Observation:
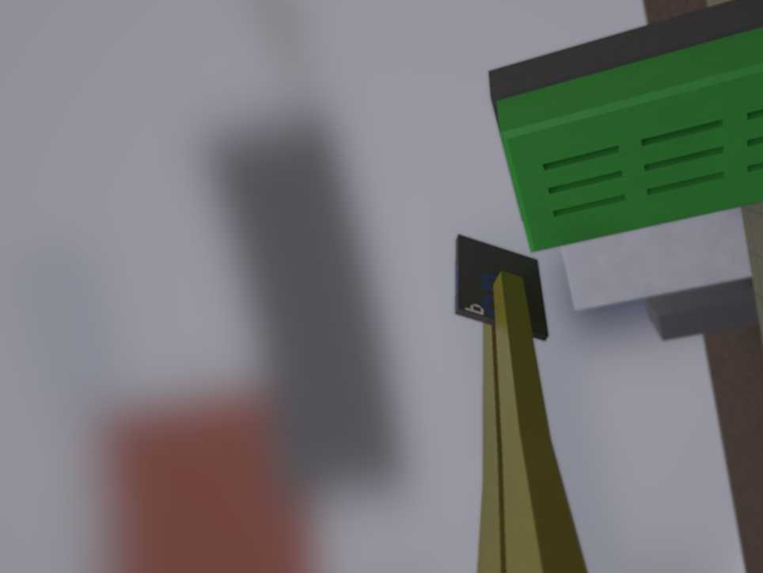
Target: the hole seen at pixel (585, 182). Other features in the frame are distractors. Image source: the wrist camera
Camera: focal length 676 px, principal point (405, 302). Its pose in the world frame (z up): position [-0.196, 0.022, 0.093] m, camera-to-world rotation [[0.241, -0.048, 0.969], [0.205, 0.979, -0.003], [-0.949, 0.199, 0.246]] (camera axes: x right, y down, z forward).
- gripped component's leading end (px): (496, 249)

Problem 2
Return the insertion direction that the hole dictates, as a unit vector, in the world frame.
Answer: [0.78, -0.62, 0.00]
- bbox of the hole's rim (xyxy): [547, 170, 623, 194]
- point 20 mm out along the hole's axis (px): (594, 215)

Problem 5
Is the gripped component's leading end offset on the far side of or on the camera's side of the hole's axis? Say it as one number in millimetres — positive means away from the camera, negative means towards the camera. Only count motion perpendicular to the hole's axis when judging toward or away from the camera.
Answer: -13.2

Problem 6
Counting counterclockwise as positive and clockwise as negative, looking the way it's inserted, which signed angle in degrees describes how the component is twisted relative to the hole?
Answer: -37°

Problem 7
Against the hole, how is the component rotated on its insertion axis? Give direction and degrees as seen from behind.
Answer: Clockwise 37°
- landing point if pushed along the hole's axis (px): (491, 167)
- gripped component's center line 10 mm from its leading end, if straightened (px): (498, 271)

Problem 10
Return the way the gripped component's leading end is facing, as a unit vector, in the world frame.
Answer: [0.79, -0.62, 0.00]
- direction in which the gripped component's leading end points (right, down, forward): [0.06, -0.64, 0.76]
